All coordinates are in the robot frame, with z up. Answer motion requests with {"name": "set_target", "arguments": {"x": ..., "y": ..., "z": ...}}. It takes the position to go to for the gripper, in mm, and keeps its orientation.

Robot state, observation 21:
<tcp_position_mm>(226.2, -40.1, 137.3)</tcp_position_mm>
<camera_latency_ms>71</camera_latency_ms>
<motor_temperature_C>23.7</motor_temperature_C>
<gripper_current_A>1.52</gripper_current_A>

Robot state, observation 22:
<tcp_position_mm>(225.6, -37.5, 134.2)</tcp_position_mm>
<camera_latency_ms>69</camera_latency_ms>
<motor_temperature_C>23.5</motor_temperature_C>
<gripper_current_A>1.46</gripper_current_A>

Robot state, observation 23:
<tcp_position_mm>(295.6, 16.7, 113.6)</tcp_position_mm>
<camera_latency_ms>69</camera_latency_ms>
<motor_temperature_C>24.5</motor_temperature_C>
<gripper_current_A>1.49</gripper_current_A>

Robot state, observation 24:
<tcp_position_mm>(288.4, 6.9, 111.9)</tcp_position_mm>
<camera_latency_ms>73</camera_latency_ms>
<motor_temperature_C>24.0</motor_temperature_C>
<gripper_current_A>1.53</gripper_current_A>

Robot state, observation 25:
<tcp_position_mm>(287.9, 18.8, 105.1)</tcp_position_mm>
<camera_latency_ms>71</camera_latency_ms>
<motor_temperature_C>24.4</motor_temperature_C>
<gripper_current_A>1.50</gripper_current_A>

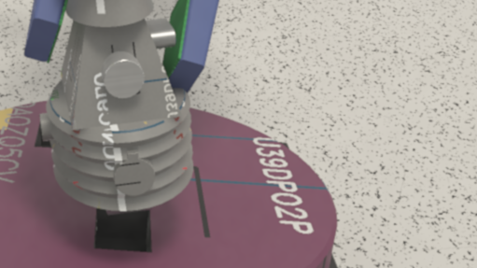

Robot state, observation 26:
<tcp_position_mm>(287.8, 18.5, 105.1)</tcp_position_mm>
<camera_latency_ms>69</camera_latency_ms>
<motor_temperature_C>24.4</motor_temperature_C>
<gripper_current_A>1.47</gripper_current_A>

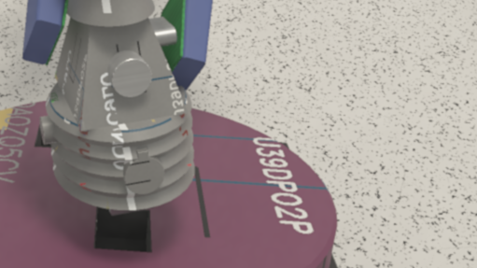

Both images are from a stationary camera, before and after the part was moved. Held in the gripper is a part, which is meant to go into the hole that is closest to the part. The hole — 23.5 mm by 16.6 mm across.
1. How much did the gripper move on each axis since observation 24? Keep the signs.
(-0.6, 11.6, -6.8)
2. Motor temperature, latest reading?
24.4 C
